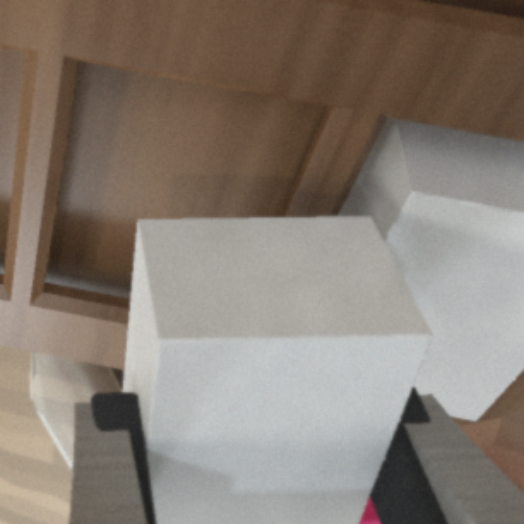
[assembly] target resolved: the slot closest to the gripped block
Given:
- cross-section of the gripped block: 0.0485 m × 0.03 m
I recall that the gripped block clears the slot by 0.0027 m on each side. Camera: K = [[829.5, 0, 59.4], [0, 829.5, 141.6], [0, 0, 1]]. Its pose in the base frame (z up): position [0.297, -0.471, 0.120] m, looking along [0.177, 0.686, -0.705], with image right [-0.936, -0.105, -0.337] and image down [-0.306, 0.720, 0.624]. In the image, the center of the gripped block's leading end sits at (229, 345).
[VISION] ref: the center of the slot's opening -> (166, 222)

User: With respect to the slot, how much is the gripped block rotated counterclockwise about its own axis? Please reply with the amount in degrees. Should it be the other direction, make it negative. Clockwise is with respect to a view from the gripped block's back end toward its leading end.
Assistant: 5.8
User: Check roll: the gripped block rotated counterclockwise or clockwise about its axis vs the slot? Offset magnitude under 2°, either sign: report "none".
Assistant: counterclockwise
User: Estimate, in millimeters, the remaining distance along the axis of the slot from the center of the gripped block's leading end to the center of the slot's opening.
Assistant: 18.2 mm
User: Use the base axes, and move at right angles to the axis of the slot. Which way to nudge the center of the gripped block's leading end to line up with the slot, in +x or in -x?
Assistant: +x
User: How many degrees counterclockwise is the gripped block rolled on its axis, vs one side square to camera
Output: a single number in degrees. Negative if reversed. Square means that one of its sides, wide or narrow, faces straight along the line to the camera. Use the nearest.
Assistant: -17.2
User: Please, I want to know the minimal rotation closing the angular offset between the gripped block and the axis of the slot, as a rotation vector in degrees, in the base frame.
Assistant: [-9, 10, -2]
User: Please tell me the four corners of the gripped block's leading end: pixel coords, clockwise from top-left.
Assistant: (137, 217), (369, 215), (301, 445), (117, 449)
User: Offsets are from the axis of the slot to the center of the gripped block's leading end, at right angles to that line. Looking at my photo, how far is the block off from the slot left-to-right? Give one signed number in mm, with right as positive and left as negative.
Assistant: +10.3 mm
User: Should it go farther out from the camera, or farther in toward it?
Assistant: Farther in toward the camera, 5.4 mm.
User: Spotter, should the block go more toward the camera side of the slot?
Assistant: Yes
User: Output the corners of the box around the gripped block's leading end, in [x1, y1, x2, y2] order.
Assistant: [117, 215, 369, 449]
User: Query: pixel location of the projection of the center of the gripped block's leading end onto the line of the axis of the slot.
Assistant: (158, 316)
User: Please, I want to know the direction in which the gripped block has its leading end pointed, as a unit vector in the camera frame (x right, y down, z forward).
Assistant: [-0.04, -0.57, 0.82]
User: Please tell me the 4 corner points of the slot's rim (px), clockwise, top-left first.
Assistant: (76, 69), (334, 116), (234, 339), (41, 301)
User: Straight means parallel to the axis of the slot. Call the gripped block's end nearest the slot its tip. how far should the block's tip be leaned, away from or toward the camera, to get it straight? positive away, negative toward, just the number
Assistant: -7.0°
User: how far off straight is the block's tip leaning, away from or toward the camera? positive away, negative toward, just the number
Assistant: +7.0°
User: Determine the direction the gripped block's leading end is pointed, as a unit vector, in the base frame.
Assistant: [0.35, 0.16, -0.92]
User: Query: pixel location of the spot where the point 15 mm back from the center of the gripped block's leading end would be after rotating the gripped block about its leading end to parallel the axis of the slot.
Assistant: (228, 441)
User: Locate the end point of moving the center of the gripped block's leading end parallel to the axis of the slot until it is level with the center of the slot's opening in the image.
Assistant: (230, 249)
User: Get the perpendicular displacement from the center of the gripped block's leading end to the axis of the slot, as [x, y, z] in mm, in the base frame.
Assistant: [10.9, -3.4, 2.1]
